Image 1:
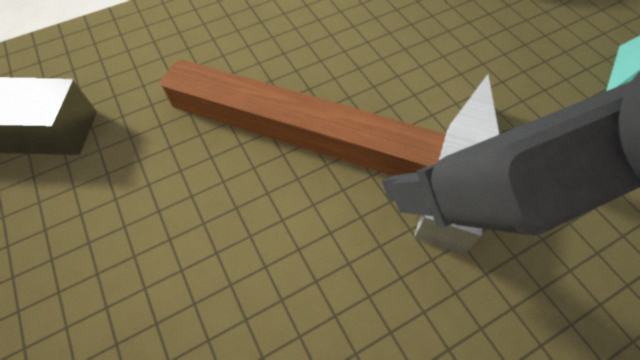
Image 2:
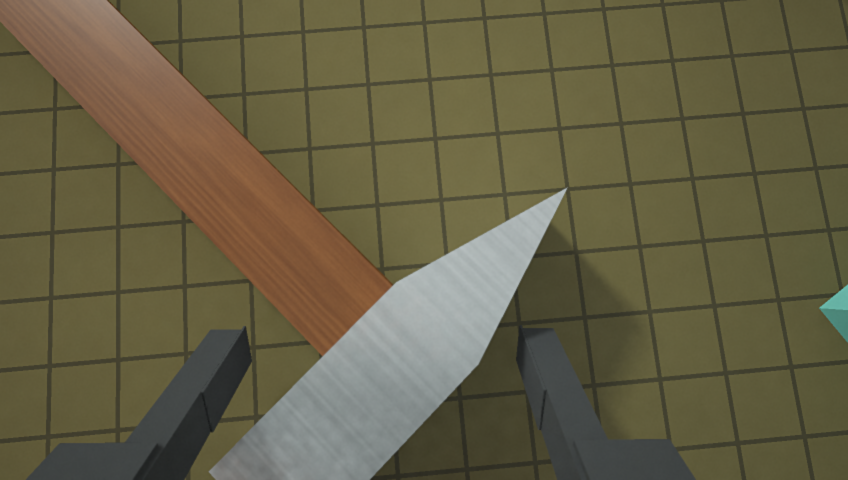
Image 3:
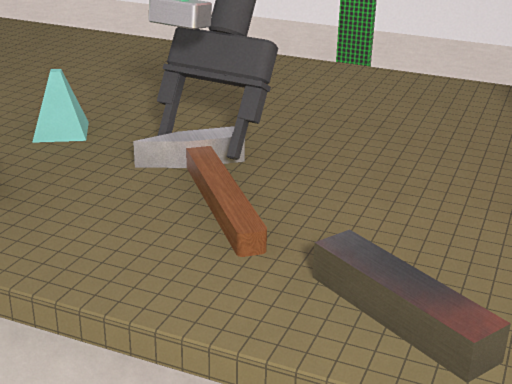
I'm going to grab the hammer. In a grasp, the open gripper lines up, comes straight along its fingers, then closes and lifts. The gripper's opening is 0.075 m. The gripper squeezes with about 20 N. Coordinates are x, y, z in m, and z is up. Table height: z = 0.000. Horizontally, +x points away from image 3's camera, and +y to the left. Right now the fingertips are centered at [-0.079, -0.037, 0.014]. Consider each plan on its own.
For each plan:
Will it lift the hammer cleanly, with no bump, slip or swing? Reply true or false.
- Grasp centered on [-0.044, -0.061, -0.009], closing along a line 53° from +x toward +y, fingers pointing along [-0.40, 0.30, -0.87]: false
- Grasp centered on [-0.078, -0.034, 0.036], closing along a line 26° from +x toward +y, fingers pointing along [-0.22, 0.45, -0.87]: false
